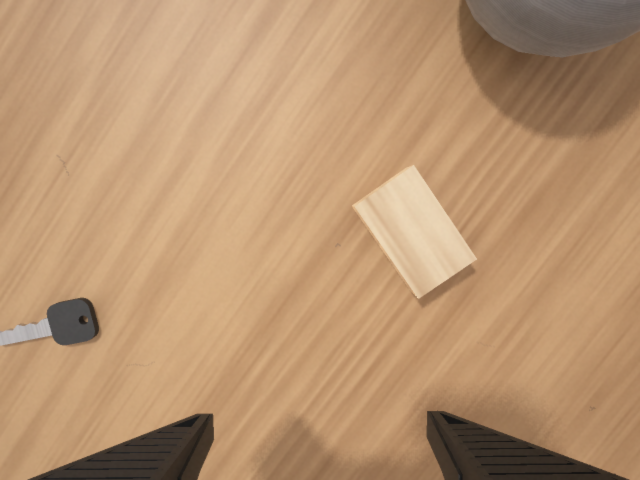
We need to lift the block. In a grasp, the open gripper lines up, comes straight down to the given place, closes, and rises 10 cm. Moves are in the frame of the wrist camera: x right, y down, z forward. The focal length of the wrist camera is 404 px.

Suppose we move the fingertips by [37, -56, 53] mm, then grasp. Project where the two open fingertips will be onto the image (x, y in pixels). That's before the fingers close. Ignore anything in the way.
[337, 228] and [481, 227]

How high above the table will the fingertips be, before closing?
5 mm

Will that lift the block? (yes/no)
yes

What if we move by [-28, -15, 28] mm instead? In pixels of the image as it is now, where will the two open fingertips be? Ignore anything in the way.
[154, 346] and [324, 344]

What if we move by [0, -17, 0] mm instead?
[213, 366] and [426, 364]

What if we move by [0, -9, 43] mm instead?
[243, 351] and [397, 350]
